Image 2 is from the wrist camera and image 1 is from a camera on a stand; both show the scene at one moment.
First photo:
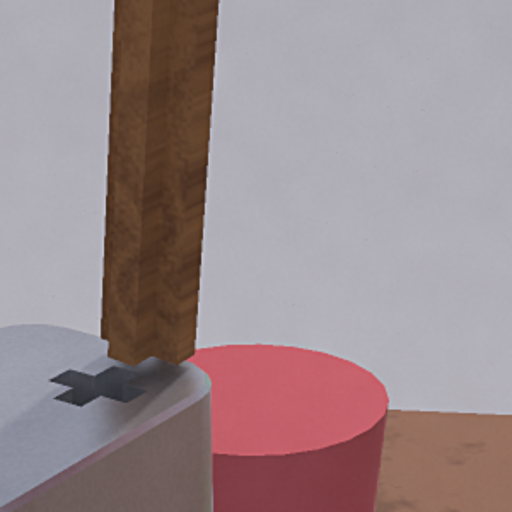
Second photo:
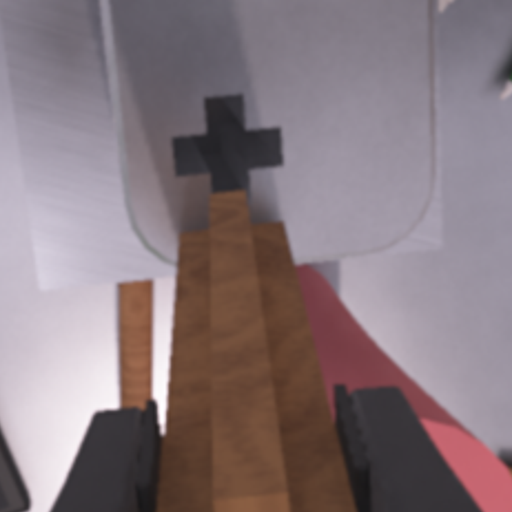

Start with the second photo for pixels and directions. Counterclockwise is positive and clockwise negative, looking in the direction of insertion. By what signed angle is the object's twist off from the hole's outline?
+2°
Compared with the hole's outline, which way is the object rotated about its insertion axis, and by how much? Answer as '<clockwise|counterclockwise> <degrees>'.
counterclockwise 2
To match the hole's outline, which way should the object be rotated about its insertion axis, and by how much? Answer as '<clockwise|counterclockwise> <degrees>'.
clockwise 2
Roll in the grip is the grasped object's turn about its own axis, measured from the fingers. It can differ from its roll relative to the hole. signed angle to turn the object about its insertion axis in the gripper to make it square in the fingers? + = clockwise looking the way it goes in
+2°
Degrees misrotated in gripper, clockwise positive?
-2°
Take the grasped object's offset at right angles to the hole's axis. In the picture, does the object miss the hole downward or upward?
It misses downward in the picture.
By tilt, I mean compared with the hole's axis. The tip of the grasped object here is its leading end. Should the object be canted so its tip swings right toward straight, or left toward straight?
Left
